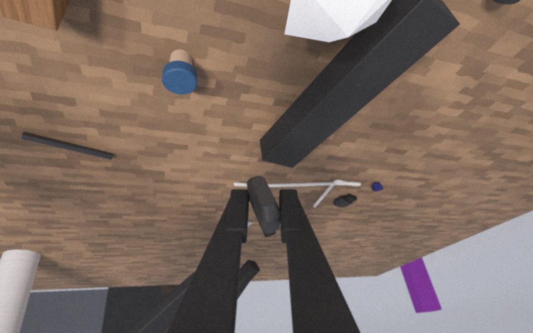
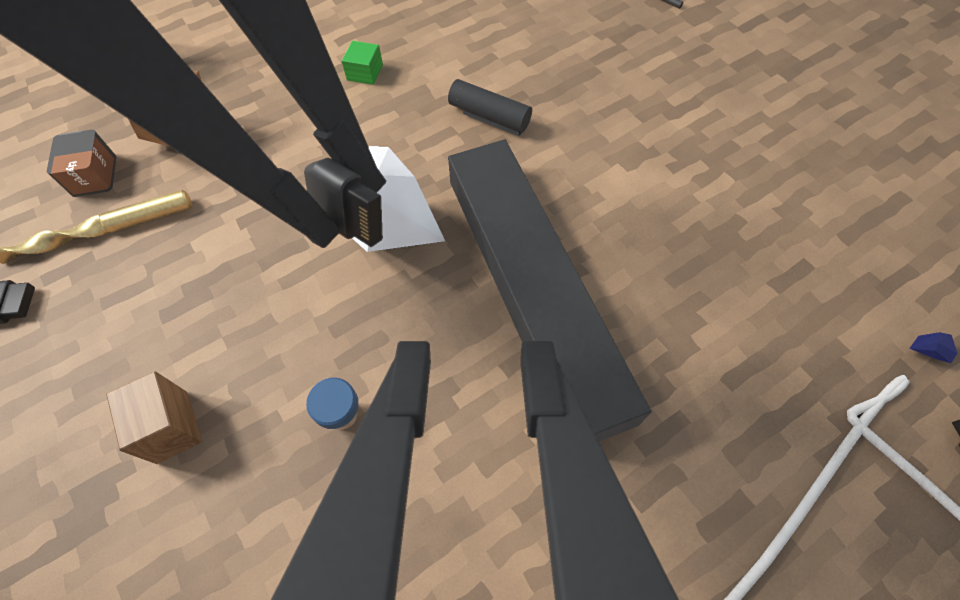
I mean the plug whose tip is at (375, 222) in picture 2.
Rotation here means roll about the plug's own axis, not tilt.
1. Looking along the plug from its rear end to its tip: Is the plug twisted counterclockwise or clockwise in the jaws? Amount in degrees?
Counterclockwise, 22°
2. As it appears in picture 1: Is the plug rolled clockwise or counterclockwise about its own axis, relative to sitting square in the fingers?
Counterclockwise
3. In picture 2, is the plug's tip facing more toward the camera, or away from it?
Toward
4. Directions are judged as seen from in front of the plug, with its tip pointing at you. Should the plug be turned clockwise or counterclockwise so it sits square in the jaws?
Counterclockwise
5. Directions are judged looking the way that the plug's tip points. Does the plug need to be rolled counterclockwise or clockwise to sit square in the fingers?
Clockwise
